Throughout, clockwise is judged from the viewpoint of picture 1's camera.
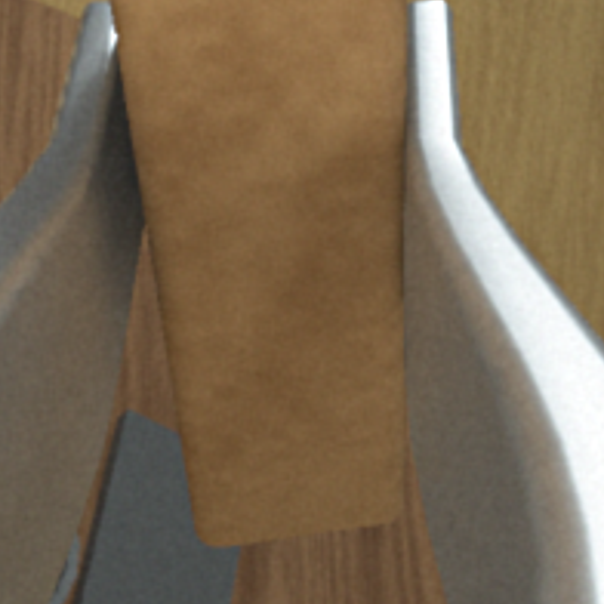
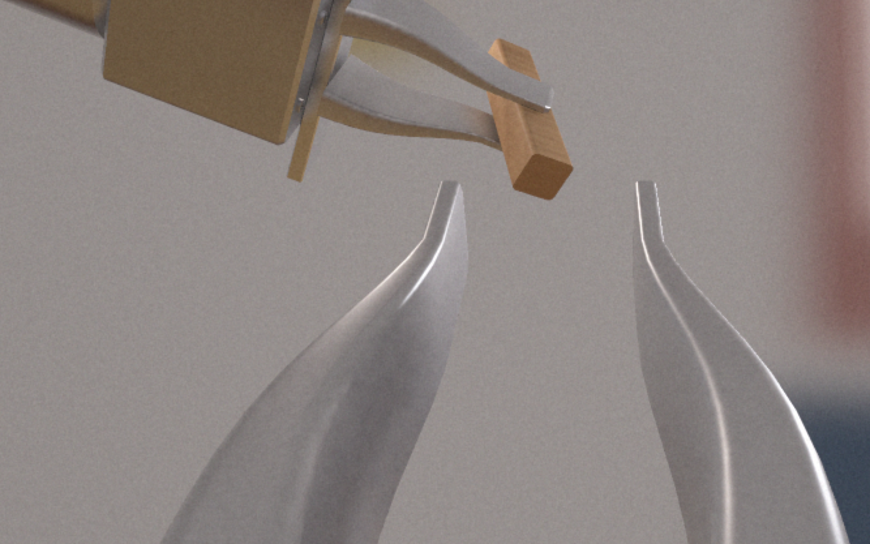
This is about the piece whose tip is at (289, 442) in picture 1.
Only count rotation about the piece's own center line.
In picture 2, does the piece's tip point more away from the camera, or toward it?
Toward
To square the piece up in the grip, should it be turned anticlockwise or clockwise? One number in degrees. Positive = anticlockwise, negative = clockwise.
-8.8
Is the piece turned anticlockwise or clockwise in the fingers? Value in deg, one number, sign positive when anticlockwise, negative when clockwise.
8.8
